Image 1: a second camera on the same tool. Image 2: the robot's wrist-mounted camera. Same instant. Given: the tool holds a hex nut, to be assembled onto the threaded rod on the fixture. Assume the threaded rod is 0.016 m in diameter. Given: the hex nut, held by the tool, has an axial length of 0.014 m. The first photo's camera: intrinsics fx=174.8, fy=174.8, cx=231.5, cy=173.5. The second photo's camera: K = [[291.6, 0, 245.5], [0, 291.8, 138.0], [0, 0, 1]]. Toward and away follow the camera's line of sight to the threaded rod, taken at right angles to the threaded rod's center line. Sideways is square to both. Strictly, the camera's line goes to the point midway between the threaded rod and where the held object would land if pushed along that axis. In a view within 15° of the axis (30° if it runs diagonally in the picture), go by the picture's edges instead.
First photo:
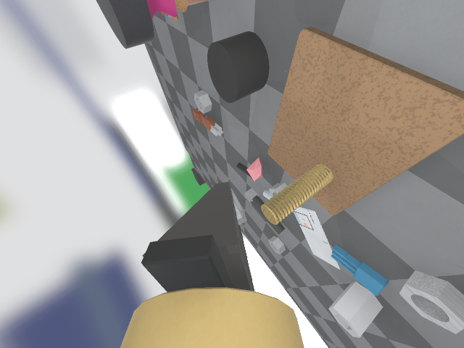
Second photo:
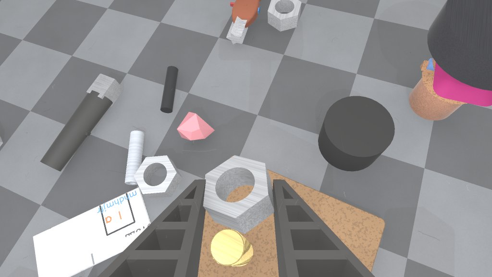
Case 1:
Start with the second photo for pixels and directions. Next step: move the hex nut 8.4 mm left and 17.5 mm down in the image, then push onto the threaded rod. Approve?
Not yet. Swing the hex nut's tail end 10 degrees right and 19 degrees down in the image, pivoting on its leading end. Then make that move, and slide it straight on.
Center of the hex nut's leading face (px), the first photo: (237, 201)
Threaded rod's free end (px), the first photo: (268, 215)
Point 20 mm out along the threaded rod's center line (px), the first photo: (244, 233)
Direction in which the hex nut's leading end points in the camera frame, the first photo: [0.88, -0.47, -0.07]
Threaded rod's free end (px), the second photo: (227, 246)
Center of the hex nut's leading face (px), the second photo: (243, 201)
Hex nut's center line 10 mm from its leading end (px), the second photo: (237, 188)
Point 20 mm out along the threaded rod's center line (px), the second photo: (219, 243)
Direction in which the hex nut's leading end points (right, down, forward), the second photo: [0.26, 0.66, 0.71]
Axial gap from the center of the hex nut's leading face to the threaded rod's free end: 11.1 mm
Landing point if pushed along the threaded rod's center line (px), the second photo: (246, 206)
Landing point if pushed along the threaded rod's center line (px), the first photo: (249, 193)
